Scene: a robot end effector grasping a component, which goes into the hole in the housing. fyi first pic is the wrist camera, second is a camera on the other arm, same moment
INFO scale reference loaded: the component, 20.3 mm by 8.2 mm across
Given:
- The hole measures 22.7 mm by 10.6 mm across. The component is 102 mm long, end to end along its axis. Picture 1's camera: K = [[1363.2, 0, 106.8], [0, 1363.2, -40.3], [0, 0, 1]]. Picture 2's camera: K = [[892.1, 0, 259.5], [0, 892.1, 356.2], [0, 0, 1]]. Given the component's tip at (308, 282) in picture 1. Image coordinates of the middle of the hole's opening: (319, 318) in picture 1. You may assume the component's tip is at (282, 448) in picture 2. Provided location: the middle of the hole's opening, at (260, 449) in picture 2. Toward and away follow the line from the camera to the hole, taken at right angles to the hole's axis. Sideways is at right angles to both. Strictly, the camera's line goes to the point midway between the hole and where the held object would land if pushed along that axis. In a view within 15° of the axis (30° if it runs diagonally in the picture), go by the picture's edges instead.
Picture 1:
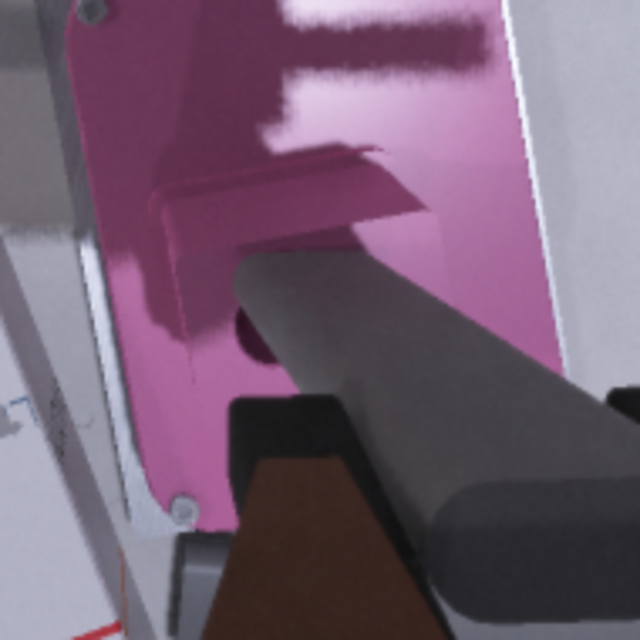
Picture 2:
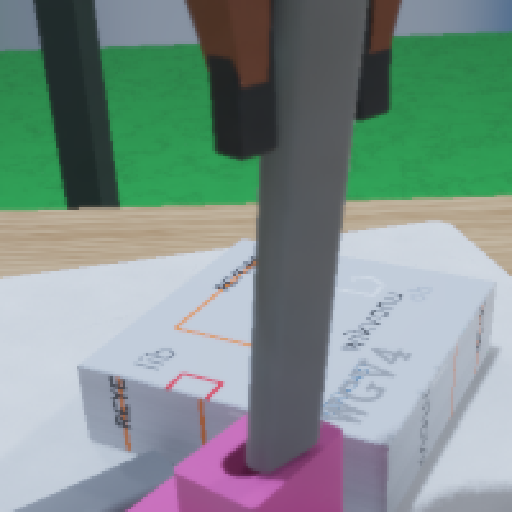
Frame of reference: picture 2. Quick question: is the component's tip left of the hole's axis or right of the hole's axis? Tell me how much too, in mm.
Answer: 5.1 mm right
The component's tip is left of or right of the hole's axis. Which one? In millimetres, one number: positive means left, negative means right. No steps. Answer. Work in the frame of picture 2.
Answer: -5.1
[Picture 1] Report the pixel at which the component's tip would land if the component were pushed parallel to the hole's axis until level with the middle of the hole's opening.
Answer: (305, 277)
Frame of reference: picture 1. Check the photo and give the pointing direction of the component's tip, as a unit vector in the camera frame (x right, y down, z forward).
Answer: [-0.02, 0.08, 1.00]
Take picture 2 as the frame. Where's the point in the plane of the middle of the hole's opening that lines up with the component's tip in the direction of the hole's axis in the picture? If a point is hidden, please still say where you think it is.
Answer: (283, 456)
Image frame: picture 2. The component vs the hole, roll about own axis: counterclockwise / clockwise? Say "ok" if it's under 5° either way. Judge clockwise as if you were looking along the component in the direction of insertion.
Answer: clockwise
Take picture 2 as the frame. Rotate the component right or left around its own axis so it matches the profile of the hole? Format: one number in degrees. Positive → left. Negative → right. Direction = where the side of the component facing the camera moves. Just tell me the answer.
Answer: -9.3
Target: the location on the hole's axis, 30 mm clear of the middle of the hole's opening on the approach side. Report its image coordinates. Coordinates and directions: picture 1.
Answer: (364, 402)
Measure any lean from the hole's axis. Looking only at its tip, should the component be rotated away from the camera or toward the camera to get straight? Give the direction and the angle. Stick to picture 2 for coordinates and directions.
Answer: Toward the camera, 6.0°
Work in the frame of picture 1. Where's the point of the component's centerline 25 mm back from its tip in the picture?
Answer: (344, 316)
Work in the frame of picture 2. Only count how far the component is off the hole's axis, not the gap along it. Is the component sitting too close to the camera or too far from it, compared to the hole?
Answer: Too close
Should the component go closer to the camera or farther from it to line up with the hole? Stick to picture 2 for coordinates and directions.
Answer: Farther
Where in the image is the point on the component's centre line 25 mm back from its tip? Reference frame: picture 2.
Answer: (289, 360)
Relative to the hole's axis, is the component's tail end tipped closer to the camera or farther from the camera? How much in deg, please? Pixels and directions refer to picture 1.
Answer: 6.5° closer
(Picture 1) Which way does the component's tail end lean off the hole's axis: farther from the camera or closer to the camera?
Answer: closer
